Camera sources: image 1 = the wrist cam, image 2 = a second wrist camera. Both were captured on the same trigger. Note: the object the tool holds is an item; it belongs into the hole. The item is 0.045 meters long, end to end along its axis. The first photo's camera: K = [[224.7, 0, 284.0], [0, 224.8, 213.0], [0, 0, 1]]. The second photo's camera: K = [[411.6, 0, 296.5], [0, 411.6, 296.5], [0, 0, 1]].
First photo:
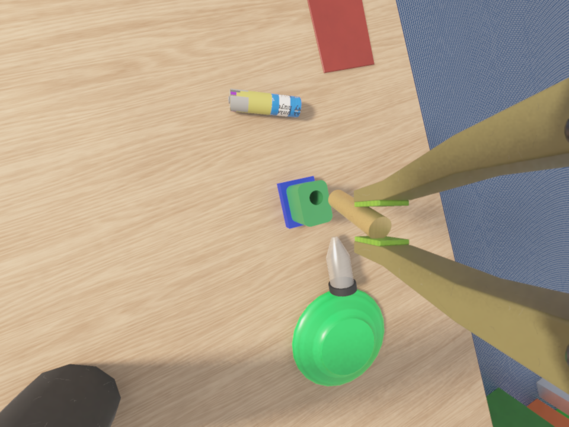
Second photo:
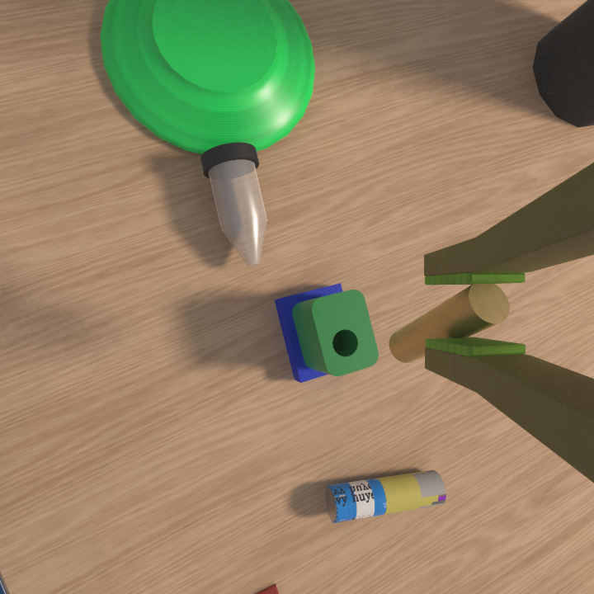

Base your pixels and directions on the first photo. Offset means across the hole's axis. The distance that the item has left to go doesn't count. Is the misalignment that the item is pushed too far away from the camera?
No
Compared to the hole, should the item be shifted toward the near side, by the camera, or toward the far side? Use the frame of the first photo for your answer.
Toward the far side, 4.6 mm.
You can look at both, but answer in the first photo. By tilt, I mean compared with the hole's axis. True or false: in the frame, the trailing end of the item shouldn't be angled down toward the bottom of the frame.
True
